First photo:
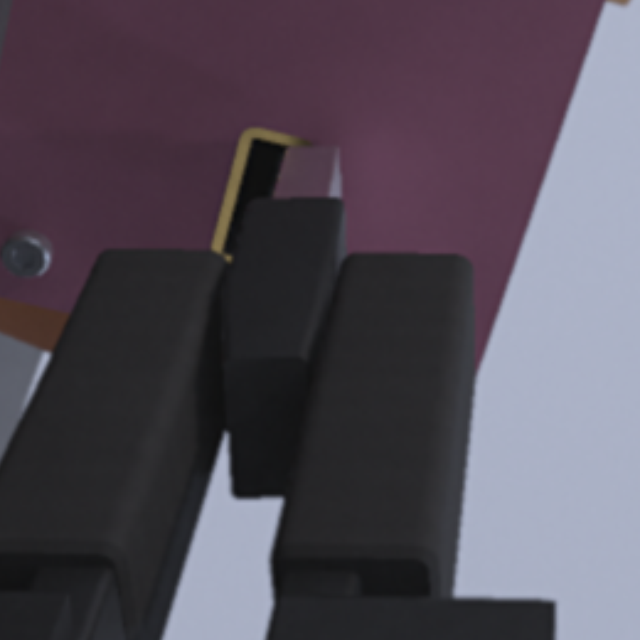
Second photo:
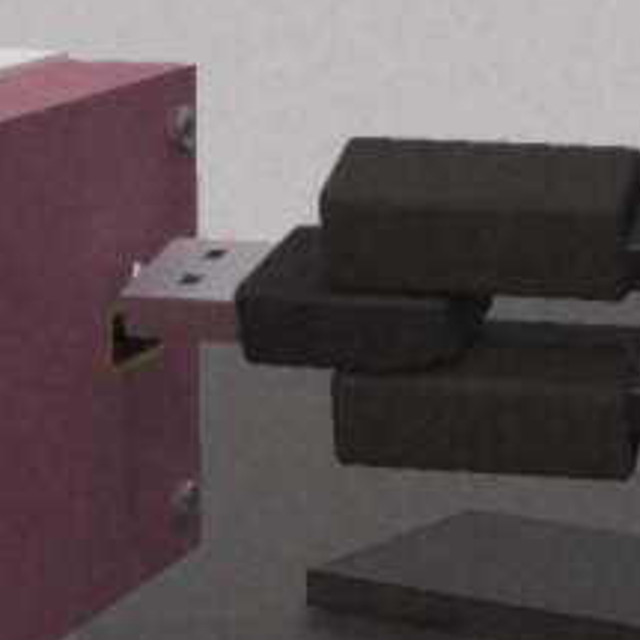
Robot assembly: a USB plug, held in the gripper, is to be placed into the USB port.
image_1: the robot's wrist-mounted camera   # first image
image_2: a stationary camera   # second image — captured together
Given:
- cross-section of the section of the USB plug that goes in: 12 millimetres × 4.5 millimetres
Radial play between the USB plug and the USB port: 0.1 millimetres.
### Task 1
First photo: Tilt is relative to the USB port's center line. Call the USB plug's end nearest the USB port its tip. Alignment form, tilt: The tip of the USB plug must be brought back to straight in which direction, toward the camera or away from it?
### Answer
The tip must be brought back 6° toward the camera.
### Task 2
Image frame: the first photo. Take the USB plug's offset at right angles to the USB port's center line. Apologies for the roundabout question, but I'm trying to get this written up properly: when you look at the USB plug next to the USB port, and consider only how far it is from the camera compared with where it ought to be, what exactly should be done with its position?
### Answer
Move it farther from the camera
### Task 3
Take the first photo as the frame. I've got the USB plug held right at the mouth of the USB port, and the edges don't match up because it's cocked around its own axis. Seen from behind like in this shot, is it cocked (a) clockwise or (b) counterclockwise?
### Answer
b
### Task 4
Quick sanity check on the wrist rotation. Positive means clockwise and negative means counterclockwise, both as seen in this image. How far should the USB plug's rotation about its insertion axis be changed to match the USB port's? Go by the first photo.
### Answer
16°
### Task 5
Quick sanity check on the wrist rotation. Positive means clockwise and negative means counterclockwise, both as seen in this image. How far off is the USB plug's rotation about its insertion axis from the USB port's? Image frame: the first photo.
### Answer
-16°
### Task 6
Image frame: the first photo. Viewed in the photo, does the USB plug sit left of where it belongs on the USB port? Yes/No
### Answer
No
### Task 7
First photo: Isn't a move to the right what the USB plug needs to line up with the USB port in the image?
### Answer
No
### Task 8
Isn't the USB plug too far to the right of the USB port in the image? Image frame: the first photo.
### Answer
Yes
